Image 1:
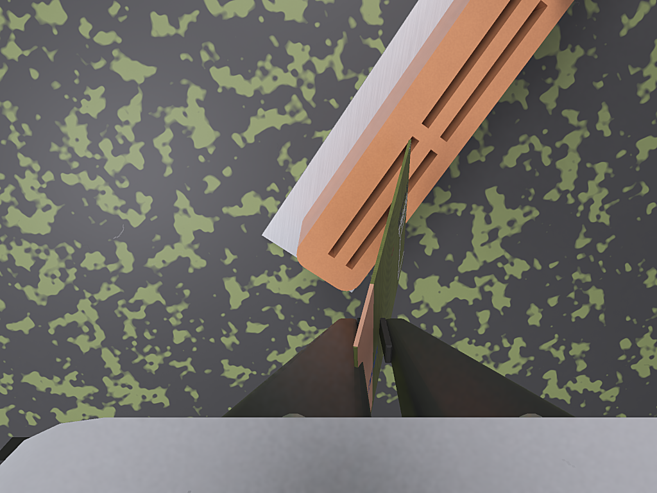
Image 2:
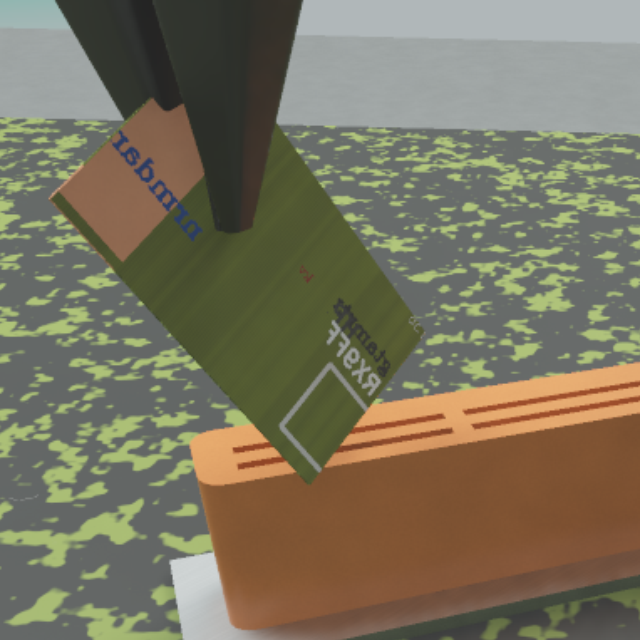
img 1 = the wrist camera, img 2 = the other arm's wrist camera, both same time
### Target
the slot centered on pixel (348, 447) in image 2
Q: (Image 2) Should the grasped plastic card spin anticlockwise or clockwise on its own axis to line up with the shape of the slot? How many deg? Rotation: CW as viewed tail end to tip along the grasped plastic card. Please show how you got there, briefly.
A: Across its tip, its midline runs from (312, 481) to (422, 336)
Matched to the slot, that would run from (287, 463) to (451, 349)
So it's rolled about 34° anticlockwise
Final answer: clockwise, 34°

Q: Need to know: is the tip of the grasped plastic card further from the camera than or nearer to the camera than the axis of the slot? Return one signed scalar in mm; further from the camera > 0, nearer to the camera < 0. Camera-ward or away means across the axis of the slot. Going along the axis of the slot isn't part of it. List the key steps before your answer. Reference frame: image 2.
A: Image 2: tip at (369, 406), slot at (348, 447)
Image 1: tip at (405, 205), slot at (389, 211)
Let g be the gap along the axis, d the offset away from image 2's camera, and s the offset to the right in image 2
s ≈ 6.6 mm
In image 2 it looks 9.9 mm out along the axis: 0.88 g + 0.48 d - 0.01 s = 9.9
In image 1 it looks 0.7 mm out along the axis: 0.26 g - 0.92 d - 0.28 s = 0.7
Solving: g = 11.1 mm, d = 0.4 mm
Final answer: 0.4

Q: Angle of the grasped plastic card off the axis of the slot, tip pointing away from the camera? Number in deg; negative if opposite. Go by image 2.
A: 6

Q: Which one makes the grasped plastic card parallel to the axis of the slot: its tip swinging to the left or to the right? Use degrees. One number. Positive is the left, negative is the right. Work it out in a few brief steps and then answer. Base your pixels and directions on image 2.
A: Tip at (369, 406)
50 mm back along its center line: (245, 251)
If it were straight, that would be at (345, 212)
The difference has a component of 105.3 px to the left
At about 4.47 px/mm, that's 105.3 / 4.47 = 23.6 mm
Its tail end leans asin(23.6 / 50) = 28° that way, so its tip points to the right
Final answer: 28
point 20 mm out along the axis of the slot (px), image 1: (397, 224)
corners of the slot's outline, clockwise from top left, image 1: (430, 149), (437, 154), (352, 269), (345, 265)
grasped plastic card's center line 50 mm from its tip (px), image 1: (382, 305)
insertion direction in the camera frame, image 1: [-0.01, -0.30, 0.95]
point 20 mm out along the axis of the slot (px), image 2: (338, 377)
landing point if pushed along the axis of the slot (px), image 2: (373, 444)
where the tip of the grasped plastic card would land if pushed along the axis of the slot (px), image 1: (401, 198)

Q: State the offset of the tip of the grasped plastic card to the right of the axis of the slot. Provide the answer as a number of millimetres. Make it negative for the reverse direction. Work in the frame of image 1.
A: 4.2
